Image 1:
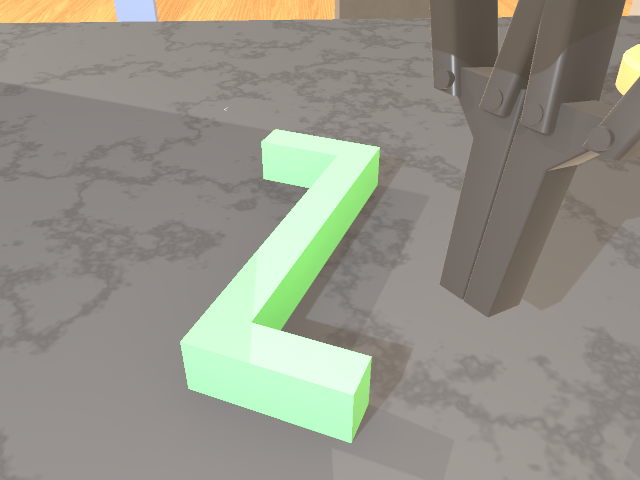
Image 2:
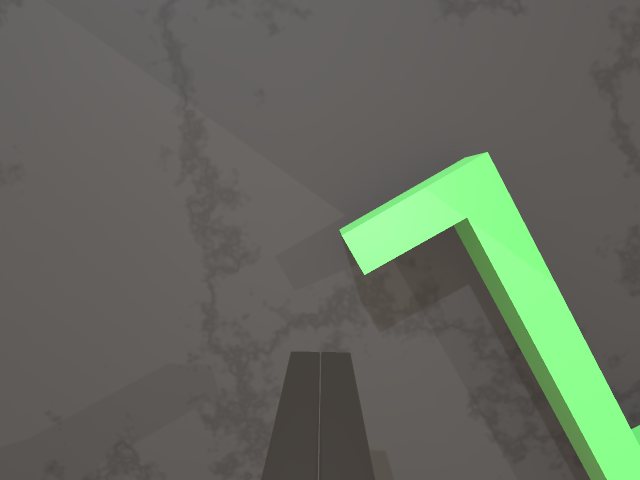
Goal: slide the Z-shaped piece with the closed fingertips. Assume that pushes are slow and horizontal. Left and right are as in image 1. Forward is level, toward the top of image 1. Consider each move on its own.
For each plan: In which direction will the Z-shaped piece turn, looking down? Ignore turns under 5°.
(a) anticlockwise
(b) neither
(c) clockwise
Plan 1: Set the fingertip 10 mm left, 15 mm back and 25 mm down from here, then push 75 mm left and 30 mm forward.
c
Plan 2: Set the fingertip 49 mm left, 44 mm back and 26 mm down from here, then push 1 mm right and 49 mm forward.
b
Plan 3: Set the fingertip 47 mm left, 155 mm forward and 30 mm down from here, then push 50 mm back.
b
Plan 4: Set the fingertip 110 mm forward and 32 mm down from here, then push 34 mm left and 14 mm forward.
a
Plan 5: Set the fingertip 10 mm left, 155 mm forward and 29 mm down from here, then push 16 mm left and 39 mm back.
b
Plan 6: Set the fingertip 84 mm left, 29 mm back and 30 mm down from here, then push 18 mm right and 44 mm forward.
b
